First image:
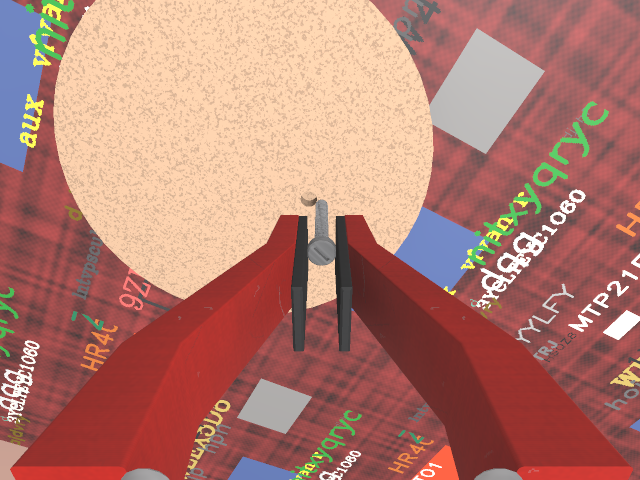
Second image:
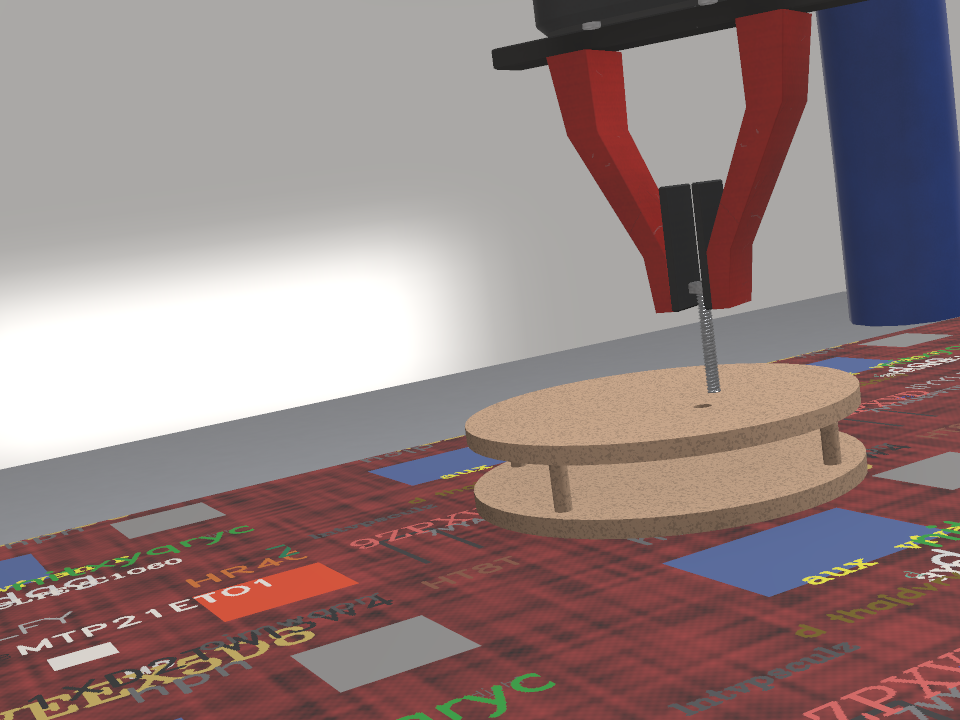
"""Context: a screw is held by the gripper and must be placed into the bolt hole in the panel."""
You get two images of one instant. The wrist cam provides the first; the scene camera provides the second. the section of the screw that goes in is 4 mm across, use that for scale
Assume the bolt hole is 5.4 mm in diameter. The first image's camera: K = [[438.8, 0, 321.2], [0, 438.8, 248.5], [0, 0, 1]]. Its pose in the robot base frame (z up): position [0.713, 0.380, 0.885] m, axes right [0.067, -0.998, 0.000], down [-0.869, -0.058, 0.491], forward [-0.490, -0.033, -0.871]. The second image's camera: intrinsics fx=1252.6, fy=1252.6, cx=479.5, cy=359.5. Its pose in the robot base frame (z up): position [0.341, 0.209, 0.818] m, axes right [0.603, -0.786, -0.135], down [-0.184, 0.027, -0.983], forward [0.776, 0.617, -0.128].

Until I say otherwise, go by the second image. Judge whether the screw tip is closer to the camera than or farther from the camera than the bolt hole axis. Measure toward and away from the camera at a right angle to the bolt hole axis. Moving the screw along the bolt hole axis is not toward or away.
Closer

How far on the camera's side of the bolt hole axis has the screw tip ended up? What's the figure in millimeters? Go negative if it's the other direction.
2.0
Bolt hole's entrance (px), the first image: (308, 199)
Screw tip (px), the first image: (321, 204)
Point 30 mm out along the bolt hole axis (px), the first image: (305, 242)
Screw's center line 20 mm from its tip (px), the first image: (321, 233)
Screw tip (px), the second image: (714, 391)
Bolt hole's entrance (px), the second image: (702, 406)
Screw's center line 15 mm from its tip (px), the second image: (708, 339)
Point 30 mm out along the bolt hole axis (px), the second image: (690, 302)
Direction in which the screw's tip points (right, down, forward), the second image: [0.13, 0.98, 0.13]
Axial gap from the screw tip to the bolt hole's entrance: 4.1 mm
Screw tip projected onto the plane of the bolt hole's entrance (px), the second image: (715, 406)
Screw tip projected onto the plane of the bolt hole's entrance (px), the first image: (321, 199)
